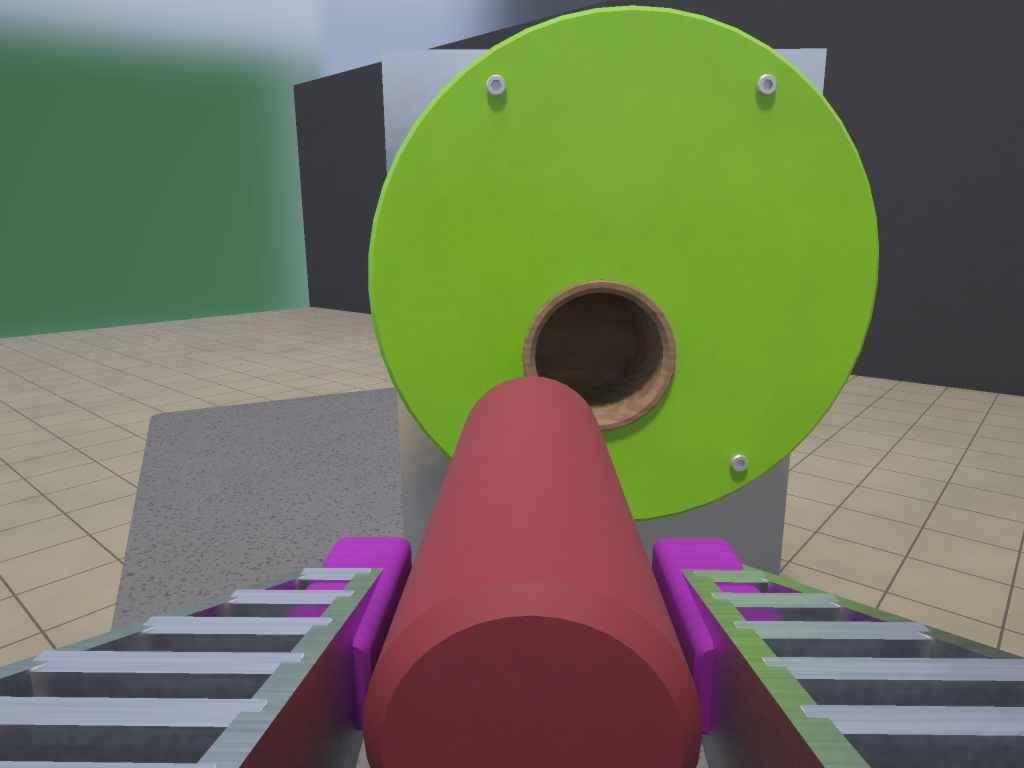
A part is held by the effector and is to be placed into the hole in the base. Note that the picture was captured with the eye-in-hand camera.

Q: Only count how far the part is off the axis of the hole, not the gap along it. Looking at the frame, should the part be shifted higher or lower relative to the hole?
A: Higher

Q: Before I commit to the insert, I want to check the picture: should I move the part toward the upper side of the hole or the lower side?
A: Move it toward the upper side in the picture.

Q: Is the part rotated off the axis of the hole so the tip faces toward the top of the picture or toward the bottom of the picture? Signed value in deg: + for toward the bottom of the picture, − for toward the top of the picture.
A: 1.0

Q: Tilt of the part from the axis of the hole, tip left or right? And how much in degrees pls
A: 2.1° right
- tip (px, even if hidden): (531, 441)
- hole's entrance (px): (599, 357)
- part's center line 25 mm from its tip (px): (531, 484)
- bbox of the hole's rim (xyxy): [535, 293, 664, 419]
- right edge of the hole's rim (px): (664, 357)
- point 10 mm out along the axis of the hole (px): (605, 366)
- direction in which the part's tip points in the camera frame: [0.02, -0.20, 0.98]

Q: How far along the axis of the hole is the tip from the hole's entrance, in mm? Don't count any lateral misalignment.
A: Unclear from nearly end-on: roughly 14 to 31 mm. A look from the side would settle it.
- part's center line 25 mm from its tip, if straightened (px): (536, 487)
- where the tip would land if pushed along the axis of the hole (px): (527, 408)
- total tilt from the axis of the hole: 2.3°
